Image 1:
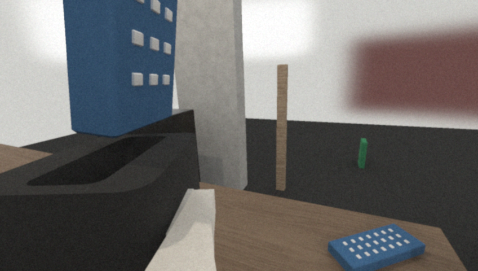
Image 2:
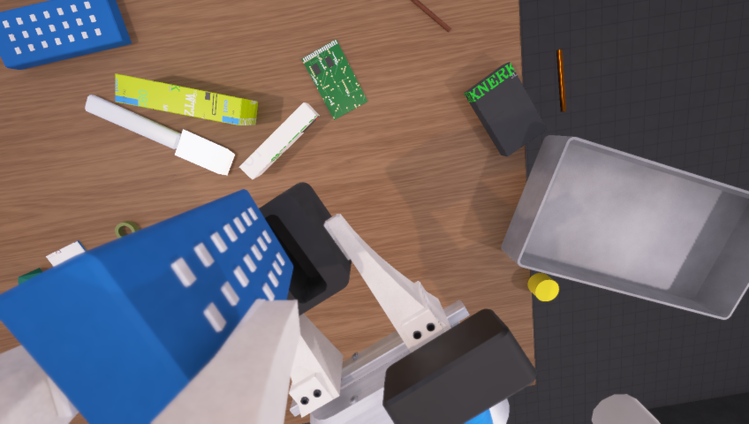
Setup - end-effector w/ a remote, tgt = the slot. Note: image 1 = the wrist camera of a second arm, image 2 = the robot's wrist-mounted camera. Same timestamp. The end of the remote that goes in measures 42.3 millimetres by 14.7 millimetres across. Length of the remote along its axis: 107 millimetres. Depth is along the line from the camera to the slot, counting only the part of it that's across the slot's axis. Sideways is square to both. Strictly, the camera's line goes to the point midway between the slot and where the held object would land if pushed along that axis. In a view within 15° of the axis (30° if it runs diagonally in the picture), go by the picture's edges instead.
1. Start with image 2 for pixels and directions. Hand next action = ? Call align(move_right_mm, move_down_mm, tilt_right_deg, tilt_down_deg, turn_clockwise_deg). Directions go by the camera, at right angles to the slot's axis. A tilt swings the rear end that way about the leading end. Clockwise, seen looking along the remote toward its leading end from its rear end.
align(11.8, 13.6, -8, 3, -6)
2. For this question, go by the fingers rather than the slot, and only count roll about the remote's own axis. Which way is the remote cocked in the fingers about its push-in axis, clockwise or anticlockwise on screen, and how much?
anticlockwise, 26°
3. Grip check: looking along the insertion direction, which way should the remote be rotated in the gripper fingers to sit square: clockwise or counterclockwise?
Clockwise
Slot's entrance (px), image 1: (116, 152)
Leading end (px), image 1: (133, 122)
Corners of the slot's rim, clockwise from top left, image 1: (16, 186), (126, 136), (168, 135), (98, 184)
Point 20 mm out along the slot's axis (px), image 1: (106, 86)
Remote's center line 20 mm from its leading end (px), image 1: (133, 68)
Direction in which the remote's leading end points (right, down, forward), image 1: [-0.12, 0.96, 0.25]
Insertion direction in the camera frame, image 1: [0.03, 0.97, 0.22]
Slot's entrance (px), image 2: (288, 260)
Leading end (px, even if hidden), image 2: (256, 236)
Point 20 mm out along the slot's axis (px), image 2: (277, 276)
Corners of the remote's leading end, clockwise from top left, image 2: (218, 204), (245, 190), (292, 267), (267, 281)
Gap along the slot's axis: 6 mm
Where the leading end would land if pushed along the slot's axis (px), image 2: (261, 232)
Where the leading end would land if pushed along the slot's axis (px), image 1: (135, 139)
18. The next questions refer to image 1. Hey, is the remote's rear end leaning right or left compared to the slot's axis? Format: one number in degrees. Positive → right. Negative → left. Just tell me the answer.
7
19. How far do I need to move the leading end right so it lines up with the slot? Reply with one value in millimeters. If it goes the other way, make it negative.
-6
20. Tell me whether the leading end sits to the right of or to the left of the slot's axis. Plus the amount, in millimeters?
6 mm right
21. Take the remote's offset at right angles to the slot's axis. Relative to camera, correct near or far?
Near
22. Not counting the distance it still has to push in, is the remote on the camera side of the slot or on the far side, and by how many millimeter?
On the far side, 17 mm.
